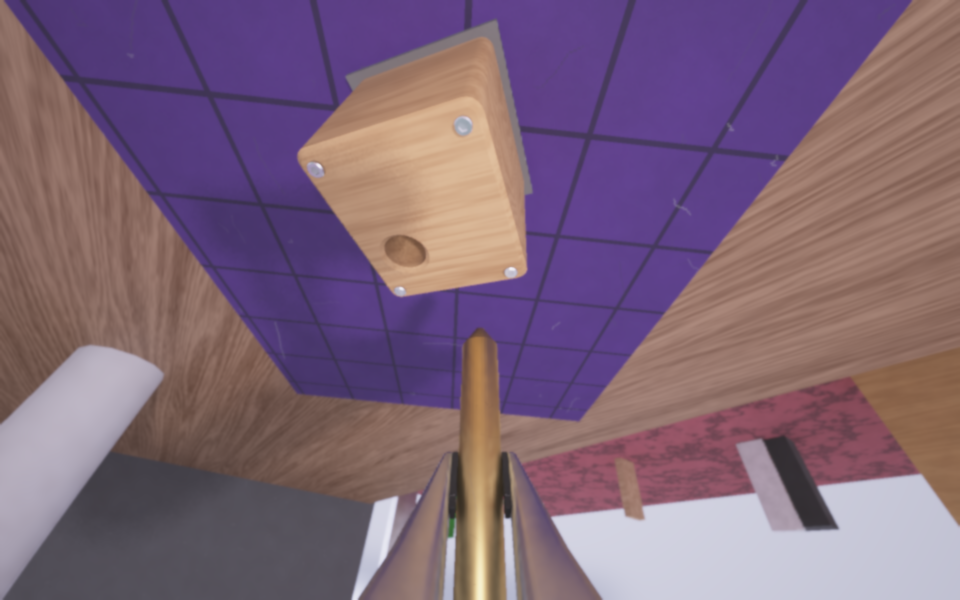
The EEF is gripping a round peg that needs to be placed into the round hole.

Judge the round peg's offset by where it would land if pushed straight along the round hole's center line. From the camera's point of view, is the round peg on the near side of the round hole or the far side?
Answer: The far side.

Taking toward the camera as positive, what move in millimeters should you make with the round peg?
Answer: 25.6 mm

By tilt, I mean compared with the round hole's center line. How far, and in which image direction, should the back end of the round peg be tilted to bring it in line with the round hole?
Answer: 4° to the left

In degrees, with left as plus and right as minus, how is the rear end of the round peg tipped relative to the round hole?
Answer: -4°
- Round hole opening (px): [404, 254]
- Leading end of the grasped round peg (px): [480, 329]
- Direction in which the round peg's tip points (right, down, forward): [0.00, -0.76, 0.65]
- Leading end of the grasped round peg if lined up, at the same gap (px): [399, 269]
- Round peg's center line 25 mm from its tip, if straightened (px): [475, 387]
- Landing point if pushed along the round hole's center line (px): [481, 315]
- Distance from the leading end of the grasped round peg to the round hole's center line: 41.3 mm
